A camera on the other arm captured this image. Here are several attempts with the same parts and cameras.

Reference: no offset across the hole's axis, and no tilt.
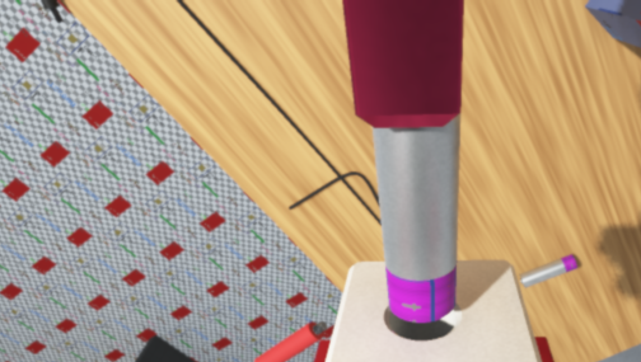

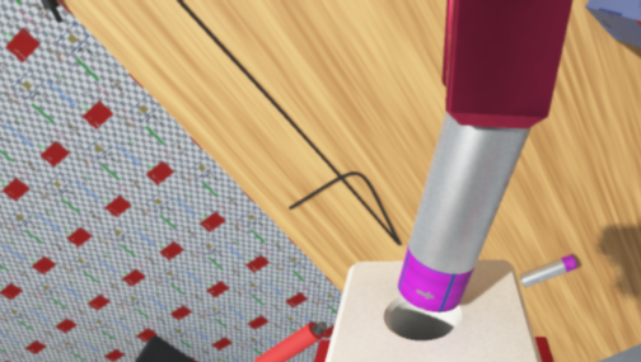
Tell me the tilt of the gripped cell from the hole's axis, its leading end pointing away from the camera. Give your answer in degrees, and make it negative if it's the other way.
2.0

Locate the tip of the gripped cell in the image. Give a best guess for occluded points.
(429, 291)

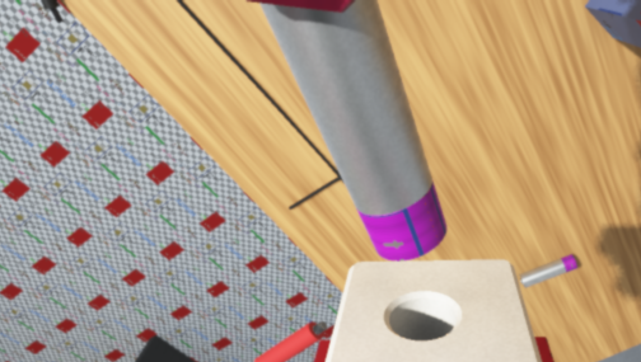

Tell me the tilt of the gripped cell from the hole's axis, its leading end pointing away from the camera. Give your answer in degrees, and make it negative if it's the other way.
7.0

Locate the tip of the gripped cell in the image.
(411, 237)

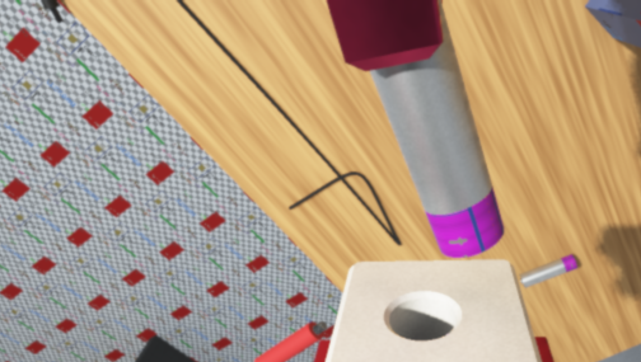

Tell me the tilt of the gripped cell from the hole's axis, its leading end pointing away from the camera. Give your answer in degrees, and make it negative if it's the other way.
1.2

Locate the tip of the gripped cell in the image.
(471, 239)

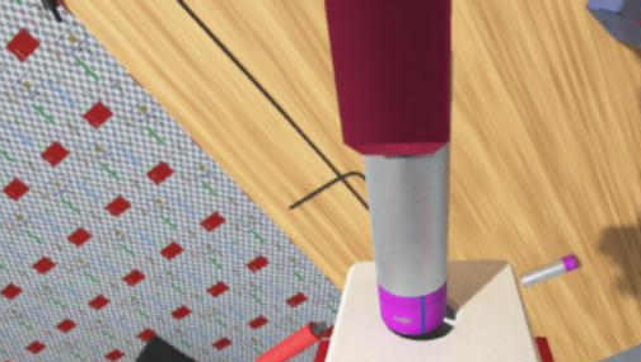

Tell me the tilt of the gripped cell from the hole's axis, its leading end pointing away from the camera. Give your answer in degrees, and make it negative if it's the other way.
3.9

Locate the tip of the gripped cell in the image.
(413, 312)
